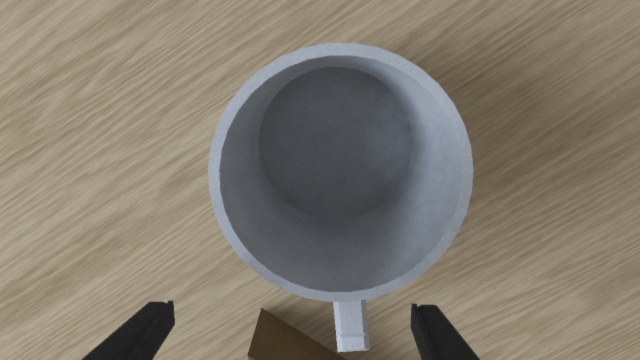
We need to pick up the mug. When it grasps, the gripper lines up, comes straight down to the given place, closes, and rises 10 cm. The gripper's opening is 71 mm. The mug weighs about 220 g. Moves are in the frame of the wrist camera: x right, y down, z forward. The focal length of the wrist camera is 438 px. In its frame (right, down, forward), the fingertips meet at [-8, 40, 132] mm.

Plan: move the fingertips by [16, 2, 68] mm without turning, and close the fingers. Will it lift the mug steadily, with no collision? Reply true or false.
true

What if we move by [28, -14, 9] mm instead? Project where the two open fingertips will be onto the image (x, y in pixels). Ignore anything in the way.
[270, 260] and [492, 262]

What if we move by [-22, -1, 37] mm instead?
[148, 280] and [333, 282]

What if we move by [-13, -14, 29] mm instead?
[164, 250] and [357, 252]

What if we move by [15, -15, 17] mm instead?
[234, 254] and [443, 256]

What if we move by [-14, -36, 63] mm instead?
[189, 188] and [348, 189]

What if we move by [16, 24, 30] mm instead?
[245, 351] and [437, 353]
